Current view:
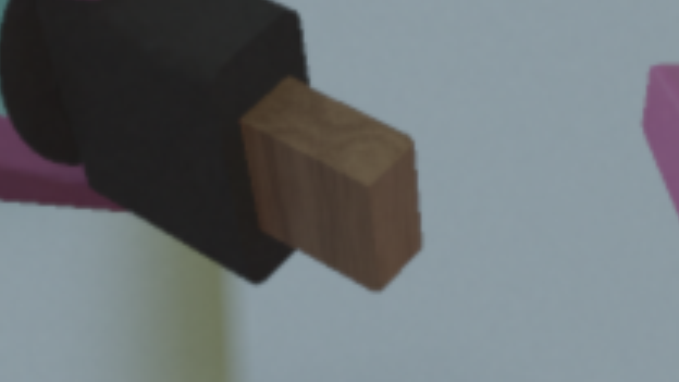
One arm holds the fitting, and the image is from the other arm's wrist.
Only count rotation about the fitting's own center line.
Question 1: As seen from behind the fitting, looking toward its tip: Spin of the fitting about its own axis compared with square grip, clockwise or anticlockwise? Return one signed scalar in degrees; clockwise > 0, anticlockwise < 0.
-8
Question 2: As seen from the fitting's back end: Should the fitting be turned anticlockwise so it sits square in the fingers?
no
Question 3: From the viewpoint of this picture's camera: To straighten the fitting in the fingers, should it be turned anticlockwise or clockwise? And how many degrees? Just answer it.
8° anticlockwise
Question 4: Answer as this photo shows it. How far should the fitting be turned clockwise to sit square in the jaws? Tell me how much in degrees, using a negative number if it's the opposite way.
-8
